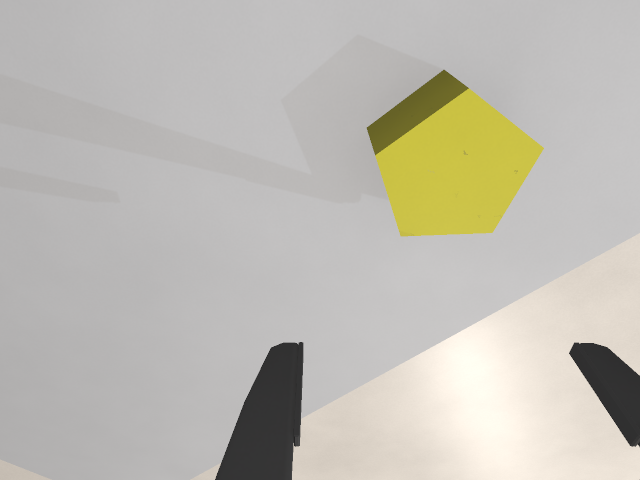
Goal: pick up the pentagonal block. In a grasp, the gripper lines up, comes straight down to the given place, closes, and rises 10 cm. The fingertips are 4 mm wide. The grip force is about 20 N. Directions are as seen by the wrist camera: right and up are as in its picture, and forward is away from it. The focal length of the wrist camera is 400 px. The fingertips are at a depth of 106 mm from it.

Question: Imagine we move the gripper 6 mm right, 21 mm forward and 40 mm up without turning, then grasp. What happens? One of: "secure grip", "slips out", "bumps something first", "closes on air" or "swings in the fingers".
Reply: secure grip

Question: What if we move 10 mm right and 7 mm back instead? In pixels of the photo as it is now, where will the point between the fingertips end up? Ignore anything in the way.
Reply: [488, 354]

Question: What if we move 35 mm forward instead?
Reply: [408, 320]
